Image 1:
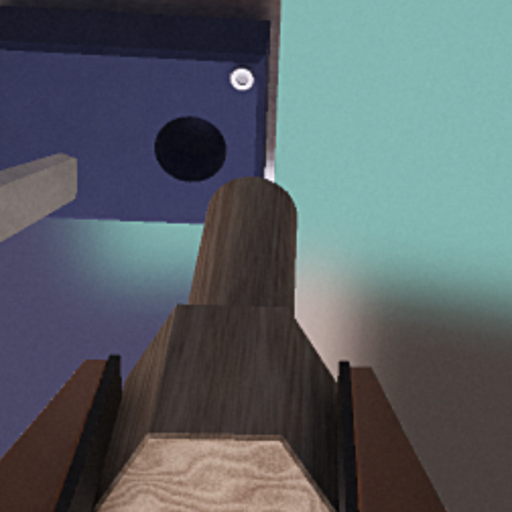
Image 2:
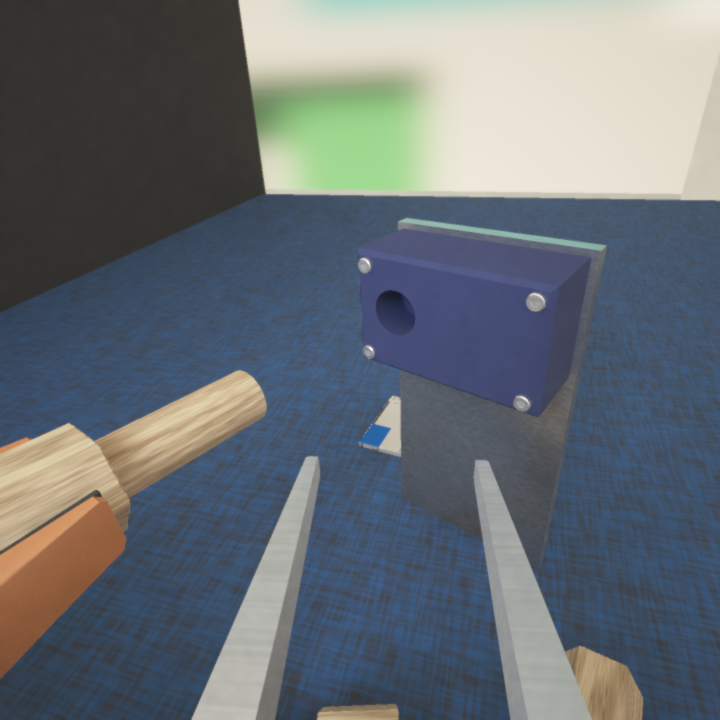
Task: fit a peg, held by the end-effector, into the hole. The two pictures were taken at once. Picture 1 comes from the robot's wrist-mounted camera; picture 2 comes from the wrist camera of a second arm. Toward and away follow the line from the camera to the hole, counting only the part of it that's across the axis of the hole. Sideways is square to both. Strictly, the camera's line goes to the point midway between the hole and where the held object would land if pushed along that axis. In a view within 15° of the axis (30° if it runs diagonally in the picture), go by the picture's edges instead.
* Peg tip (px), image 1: (252, 216)
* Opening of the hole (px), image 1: (190, 149)
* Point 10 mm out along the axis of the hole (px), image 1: (185, 165)
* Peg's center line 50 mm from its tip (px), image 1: (232, 378)
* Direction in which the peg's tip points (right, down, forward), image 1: [-0.03, -0.44, 0.90]
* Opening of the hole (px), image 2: (394, 313)
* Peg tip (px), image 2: (248, 395)
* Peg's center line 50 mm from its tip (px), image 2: (101, 475)
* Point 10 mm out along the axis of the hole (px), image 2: (379, 322)
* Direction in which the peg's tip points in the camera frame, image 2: [0.62, -0.38, 0.69]
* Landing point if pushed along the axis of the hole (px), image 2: (358, 329)
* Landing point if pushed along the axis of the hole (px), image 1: (266, 110)
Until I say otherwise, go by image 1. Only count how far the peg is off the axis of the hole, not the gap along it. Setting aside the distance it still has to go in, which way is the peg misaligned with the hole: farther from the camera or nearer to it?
Nearer
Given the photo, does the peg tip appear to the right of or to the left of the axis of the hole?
Right
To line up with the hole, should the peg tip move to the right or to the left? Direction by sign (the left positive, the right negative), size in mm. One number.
17
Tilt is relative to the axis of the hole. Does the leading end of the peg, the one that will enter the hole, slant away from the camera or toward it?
toward
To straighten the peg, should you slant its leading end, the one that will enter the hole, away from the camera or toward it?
away
